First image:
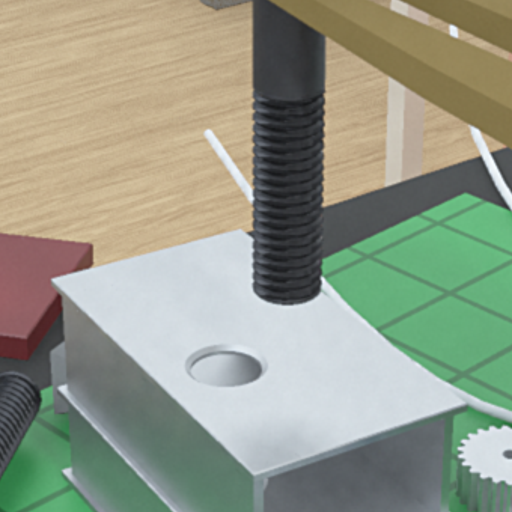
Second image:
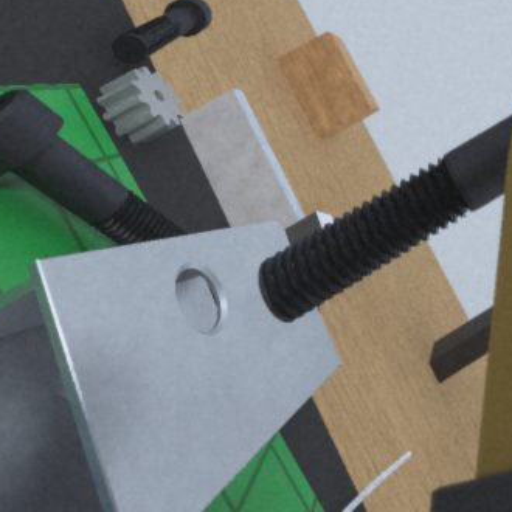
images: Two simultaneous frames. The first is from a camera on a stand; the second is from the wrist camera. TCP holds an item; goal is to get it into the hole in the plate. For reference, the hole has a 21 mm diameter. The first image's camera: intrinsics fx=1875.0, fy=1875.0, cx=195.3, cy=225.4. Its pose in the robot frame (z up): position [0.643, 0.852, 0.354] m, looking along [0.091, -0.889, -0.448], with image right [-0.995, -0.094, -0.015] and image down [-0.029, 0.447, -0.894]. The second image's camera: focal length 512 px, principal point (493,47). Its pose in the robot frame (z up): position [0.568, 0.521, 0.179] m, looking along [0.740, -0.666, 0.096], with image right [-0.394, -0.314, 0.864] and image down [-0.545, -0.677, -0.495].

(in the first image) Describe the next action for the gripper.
Move the item 17 mm left and 7 mm farther from the camera. Then slide it straight in.
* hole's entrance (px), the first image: (226,365)
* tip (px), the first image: (287,289)
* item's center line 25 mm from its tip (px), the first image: (287,209)
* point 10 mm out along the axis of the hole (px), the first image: (226,335)
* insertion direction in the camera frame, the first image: [0.01, 0.89, 0.45]
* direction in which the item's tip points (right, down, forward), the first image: [0.01, 0.89, 0.45]
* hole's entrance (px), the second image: (202,296)
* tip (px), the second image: (277,291)
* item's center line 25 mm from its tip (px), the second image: (353,245)
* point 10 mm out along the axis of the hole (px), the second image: (231,280)
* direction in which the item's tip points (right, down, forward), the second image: [-0.86, 0.49, -0.10]
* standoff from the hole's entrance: 29 mm
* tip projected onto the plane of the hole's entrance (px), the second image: (186,345)
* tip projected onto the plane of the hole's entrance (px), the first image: (286,378)
